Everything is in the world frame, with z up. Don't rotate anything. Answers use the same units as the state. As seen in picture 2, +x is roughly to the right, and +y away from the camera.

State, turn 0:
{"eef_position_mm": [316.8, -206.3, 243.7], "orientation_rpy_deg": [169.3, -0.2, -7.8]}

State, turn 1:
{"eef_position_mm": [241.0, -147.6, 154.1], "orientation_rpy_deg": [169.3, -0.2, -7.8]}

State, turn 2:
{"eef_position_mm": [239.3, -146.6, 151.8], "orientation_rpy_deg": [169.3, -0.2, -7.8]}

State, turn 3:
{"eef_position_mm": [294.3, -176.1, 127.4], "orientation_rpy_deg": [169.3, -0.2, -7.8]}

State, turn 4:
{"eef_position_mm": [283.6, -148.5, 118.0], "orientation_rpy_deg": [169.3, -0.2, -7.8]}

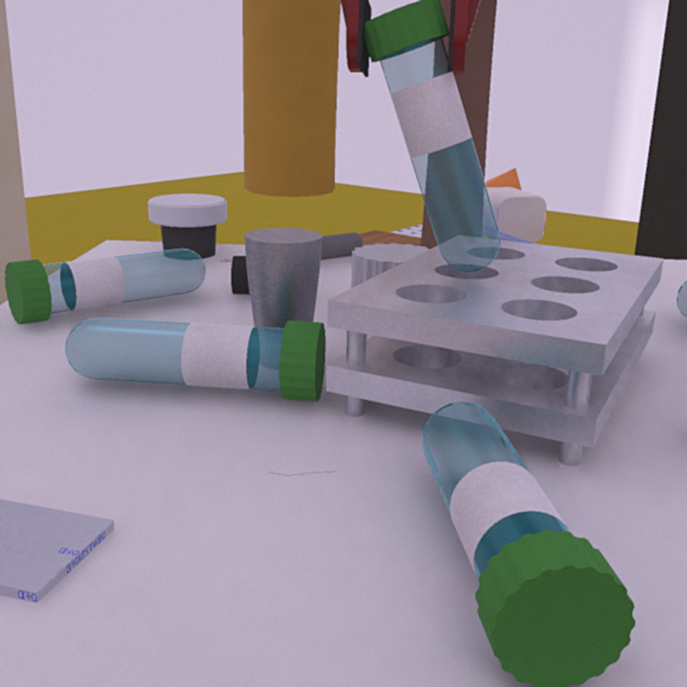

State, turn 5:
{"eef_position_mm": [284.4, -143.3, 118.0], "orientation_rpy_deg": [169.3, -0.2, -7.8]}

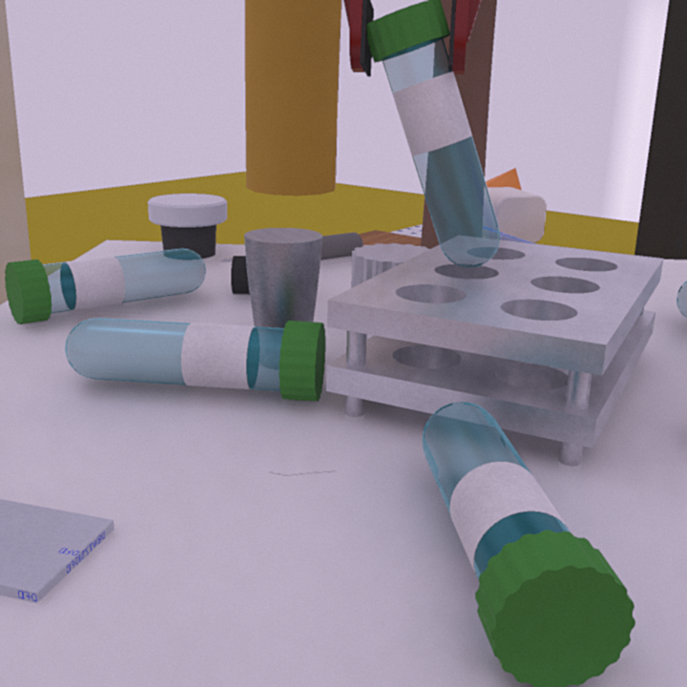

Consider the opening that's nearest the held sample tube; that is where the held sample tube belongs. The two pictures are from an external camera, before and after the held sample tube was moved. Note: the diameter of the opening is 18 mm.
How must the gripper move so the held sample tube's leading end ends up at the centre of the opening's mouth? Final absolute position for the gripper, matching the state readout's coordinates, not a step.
[281.6, -141.7, 115.8]
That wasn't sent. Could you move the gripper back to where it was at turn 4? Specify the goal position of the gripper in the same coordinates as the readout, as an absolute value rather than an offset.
[283.6, -148.5, 118.0]
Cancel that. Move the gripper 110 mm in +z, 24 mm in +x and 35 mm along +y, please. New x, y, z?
[308.4, -108.3, 228.0]
